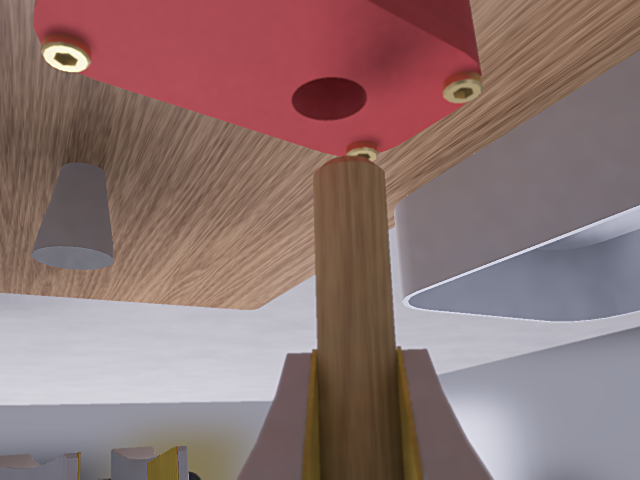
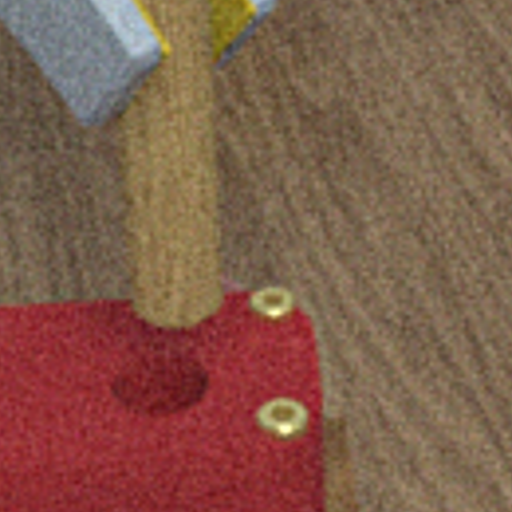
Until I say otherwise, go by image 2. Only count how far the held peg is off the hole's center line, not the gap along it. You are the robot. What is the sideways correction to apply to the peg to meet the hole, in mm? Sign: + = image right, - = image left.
-3 mm
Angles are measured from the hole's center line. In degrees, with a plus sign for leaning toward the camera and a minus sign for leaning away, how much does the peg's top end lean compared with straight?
+3°
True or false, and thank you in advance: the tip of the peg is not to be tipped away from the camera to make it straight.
True
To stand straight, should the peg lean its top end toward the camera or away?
away
